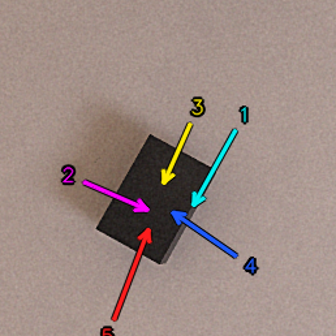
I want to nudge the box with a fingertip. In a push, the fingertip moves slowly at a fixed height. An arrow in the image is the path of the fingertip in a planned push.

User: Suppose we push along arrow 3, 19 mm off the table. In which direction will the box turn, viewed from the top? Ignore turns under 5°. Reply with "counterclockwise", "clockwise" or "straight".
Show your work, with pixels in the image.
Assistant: The push goes from (190, 124) to (164, 182).
In the image, it goes mostly down.
The center of mass is at (158, 199).
The push's line passes through the center of mass.
Pushing down, through the center of mass, slides it with almost no turn.
Answer: straight
